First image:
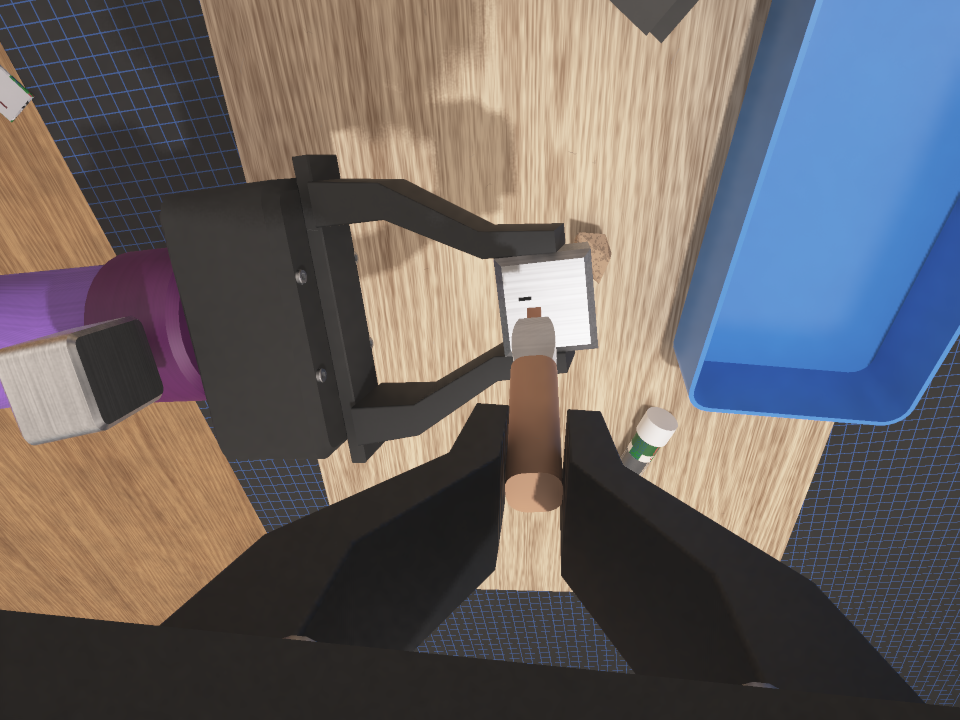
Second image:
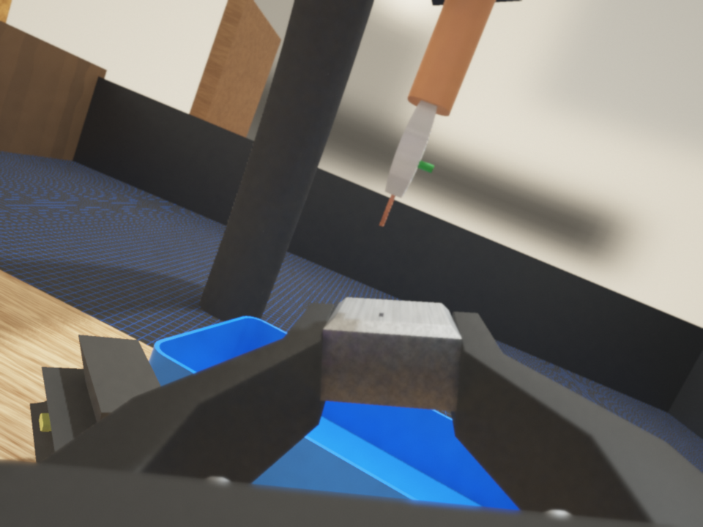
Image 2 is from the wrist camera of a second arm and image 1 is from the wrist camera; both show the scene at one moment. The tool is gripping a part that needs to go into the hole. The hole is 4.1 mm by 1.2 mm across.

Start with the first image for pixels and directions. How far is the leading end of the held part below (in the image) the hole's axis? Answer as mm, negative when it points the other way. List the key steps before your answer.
Tip at [534, 308], hole at [525, 298]
Gap along the axis ≈ 22.0 mm
Pushed straight in, it lands at [536, 293]
Its miss has a component of 5.3 px toward the top of the picture
Scale that way ≈ 3.16 px/mm
Offset = 5.3 / 3.16 = 1.7 mm
So: -1.7

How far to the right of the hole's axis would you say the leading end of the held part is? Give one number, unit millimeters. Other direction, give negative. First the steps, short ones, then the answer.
Tip at [534, 308], hole at [525, 298]
Gap along the axis ≈ 22.0 mm
Pushed straight in, it lands at [536, 293]
Its miss has a component of 11.0 px right
Scale that way ≈ 3.21 px/mm
Offset = 11.0 / 3.21 = 3.4 mm
So: 3.4

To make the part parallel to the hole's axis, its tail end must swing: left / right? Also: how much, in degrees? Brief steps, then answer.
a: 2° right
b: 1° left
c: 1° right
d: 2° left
Tip at [534, 308]
50 mm back along its center line: [534, 426]
If it were straight, that would be at [527, 359]
The difference has a component of 8.1 px right
At about 4.74 px/mm, that's 8.1 / 4.74 = 1.7 mm
Its tail end leans asin(1.7 / 50) = 2° that way, so its tip points left
So: d

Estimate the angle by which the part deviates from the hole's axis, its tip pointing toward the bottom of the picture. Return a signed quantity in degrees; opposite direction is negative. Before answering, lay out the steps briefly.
Tip at [534, 308]
50 mm back along its center line: [534, 426]
If it were straight, that would be at [527, 359]
The difference has a component of 70.9 px toward the bottom of the picture
At about 4.46 px/mm, that's 70.9 / 4.46 = 15.9 mm
Its tail end leans asin(15.9 / 50) = 19° that way, so its tip points toward the top of the picture
So: -19
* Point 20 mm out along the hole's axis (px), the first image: [522, 312]
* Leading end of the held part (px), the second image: [381, 225]
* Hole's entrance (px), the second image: [381, 314]
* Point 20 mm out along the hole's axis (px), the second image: [385, 234]
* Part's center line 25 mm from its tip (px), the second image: [419, 129]
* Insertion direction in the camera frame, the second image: [-0.04, 0.99, 0.13]
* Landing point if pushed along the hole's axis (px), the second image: [376, 311]

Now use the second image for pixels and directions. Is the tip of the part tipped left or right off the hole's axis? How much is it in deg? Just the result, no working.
19° left

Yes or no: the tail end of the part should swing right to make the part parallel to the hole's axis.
No
